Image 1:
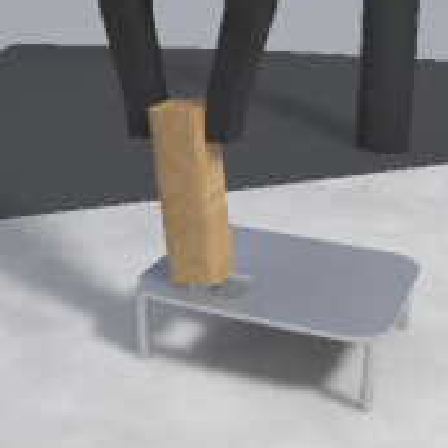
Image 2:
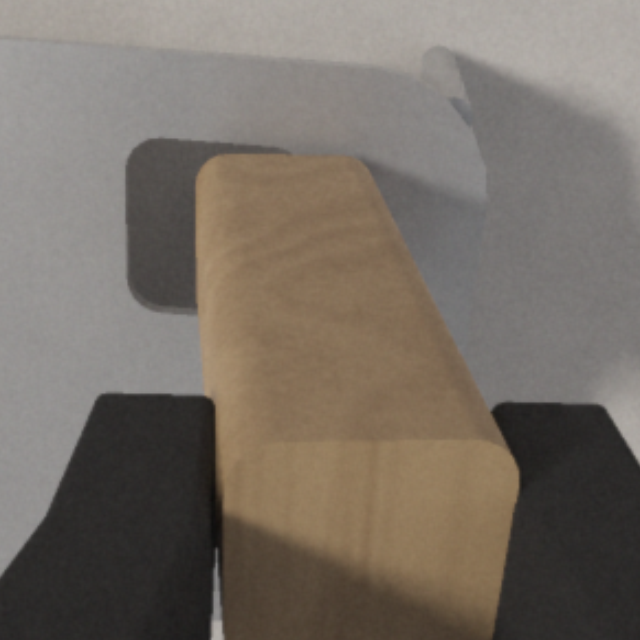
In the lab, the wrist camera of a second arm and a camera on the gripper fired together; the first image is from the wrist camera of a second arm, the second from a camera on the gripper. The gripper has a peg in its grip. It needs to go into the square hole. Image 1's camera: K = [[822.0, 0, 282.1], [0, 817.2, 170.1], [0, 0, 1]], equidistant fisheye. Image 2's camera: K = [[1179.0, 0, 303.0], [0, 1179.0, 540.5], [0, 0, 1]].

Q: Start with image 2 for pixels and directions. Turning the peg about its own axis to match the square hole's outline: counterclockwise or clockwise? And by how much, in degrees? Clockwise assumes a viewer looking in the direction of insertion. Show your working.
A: Across its tip, its midline runs from (196, 241) to (368, 242)
Matched to the square hole, that would run from (196, 239) to (368, 244)
So it's rolled about 1° counterclockwise
Answer: 1° clockwise
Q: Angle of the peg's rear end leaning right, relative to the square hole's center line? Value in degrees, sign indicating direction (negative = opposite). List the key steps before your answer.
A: Tip at (283, 242)
50 mm back along its center line: (332, 434)
If it were straight, that would be at (252, 429)
The difference has a component of 78.9 px right
At about 11.08 px/mm, that's 78.9 / 11.08 = 7.1 mm
Its rear end leans asin(7.1 / 50) = 8° that way, so its tip points left
Answer: +8
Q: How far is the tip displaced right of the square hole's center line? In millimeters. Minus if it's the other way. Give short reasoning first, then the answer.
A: Tip at (283, 242), square hole at (215, 233)
Gap along the axis ≈ 2.7 mm
Pushed straight in, it lands at (284, 235)
Its miss has a component of 67.8 px right
Scale that way ≈ 7.9 px/mm
Offset = 67.8 / 7.9 = 8.6 mm
Answer: +8.6
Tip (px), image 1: (202, 274)
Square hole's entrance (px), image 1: (222, 283)
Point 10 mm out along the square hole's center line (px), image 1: (223, 261)
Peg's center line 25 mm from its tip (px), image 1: (195, 216)
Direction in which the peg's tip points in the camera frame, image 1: [0.09, 0.96, 0.26]
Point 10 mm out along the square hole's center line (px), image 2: (206, 260)
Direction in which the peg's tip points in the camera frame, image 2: [-0.10, -0.56, 0.82]
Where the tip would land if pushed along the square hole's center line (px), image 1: (202, 279)
